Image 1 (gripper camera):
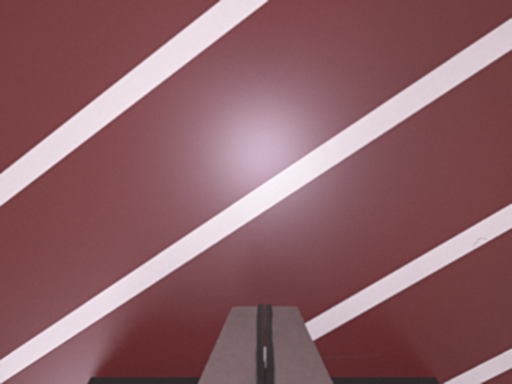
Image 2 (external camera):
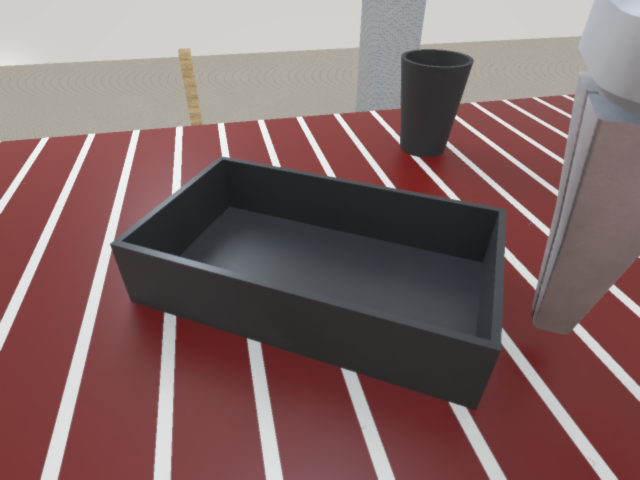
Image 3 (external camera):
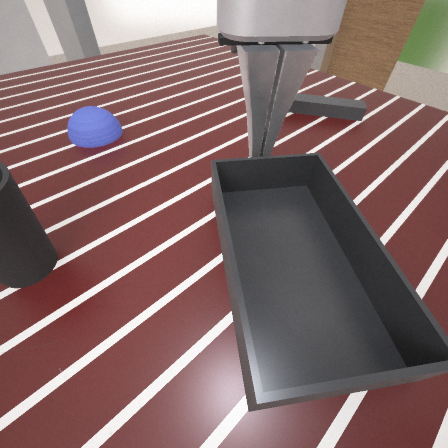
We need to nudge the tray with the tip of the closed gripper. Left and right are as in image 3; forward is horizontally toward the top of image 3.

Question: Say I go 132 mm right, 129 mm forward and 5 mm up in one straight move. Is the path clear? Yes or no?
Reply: Yes
